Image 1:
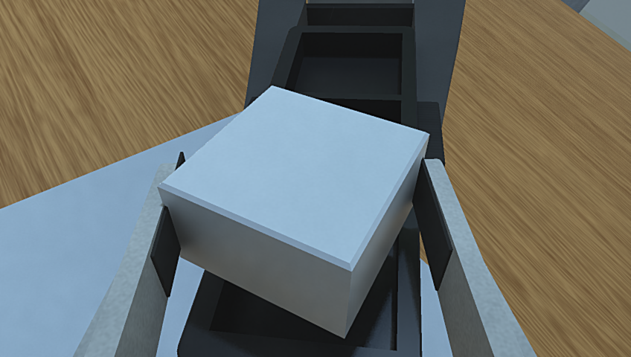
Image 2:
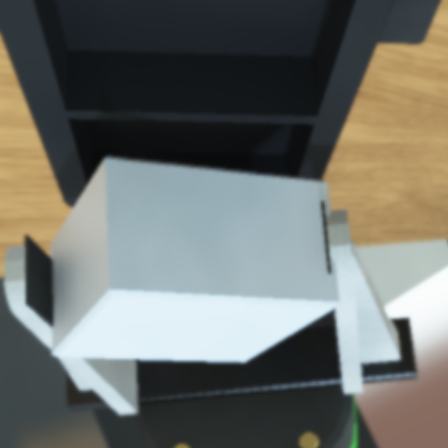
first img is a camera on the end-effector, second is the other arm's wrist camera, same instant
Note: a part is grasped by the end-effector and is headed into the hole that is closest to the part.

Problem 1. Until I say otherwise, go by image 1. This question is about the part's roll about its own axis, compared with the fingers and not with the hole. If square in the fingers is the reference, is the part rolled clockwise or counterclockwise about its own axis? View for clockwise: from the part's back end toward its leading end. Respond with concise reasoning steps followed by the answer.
Across its leading end, its midline runs from [236, 203] to [379, 263]
Square in the fingers, that would run from [221, 233] to [385, 229]
So it's rolled about 30° clockwise
Final answer: Clockwise

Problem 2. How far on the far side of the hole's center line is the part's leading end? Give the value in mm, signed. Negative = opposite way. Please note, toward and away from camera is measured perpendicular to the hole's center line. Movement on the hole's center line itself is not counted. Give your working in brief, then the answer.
Image 1: leading end at [303, 231], hole at [313, 259]
Image 2: leading end at [181, 211], hole at [191, 165]
Let g be the gap along the axis, d the offset away from image 1's camera, and s the offset to the right in image 1
s ≈ -1.4 mm
In image 1 it looks 6.9 mm out along the axis: 0.55 g + 0.84 d + 0.01 s = 6.9
In image 2 it looks 8.7 mm out along the axis: 0.94 g - 0.34 d - 0.09 s = 8.7
Solving: g = 9.8 mm, d = 1.8 mm
Final answer: 1.8

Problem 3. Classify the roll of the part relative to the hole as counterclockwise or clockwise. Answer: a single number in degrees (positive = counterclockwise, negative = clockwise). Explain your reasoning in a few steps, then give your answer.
Across its leading end, its midline runs from [236, 203] to [379, 263]
Matched to the hole, that would run from [224, 222] to [385, 240]
So it's rolled about 20° clockwise
Final answer: -20

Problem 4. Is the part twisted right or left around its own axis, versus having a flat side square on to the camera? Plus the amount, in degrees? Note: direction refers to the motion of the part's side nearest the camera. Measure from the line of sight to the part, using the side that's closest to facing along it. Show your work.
Across its leading end, its midline runs from [236, 203] to [379, 263]
Square to the camera, that would run from [221, 232] to [385, 229]
So it's rolled about 30° left
Final answer: 30° left

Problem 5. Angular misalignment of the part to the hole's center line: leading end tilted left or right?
Left

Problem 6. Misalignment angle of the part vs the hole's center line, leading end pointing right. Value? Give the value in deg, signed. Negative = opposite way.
-5

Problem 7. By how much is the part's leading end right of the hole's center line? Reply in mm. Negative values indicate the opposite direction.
-1.4

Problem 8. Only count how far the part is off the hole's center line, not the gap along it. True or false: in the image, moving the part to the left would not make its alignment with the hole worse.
False

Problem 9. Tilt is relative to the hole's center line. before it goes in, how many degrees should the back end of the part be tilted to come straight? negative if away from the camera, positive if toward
+3°

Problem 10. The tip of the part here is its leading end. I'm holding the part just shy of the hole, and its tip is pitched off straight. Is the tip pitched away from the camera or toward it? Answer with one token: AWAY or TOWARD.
TOWARD
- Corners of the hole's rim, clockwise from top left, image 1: [252, 191], [399, 200], [396, 350], [209, 330]
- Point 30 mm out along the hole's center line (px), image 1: [303, 179]
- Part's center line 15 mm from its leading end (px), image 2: [185, 286]
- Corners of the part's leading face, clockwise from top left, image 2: [108, 156], [320, 180], [236, 253], [54, 239]
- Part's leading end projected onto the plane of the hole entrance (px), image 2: [181, 162]
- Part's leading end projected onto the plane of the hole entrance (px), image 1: [307, 254]
